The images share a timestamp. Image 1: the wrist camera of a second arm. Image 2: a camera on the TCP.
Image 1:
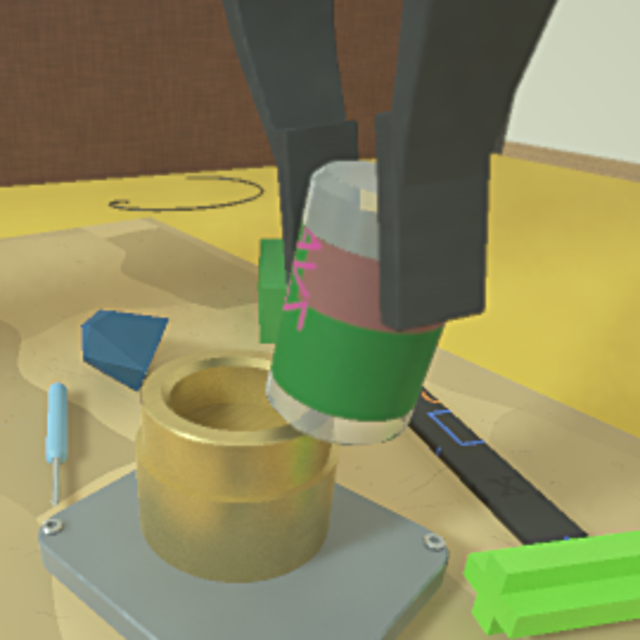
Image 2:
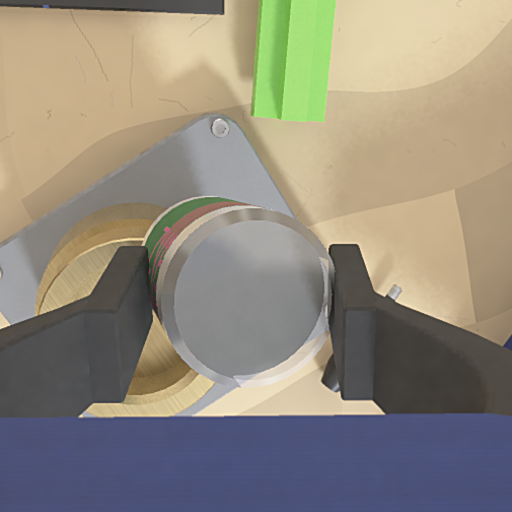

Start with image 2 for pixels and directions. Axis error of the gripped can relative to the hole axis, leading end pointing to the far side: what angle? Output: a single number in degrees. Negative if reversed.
6
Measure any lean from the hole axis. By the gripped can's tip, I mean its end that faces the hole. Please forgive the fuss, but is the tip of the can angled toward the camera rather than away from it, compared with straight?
No
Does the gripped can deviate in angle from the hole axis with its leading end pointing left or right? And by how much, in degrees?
6° left
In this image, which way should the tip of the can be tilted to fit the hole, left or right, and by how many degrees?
Right, 6 degrees
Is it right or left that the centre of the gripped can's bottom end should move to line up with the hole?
left
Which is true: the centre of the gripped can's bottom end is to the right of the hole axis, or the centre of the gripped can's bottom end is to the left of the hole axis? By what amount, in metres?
0.0193 m right
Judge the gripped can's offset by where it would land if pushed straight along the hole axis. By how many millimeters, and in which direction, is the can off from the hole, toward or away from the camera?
15.8 mm toward the camera
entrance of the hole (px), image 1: (238, 390)
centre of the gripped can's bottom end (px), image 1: (334, 407)
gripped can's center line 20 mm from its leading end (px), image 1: (357, 330)
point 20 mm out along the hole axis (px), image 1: (240, 315)
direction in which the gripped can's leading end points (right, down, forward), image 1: [-0.14, 0.83, 0.54]
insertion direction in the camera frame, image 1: [-0.01, 0.87, 0.50]
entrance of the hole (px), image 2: (137, 334)
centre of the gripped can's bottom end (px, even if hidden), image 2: (206, 263)
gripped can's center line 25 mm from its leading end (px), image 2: (226, 279)
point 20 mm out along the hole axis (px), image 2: (137, 363)
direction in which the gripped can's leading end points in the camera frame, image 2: [-0.25, -0.15, 0.96]
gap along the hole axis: 0.0022 m
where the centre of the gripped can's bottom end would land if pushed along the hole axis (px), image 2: (205, 261)
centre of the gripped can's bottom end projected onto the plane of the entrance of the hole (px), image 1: (333, 415)
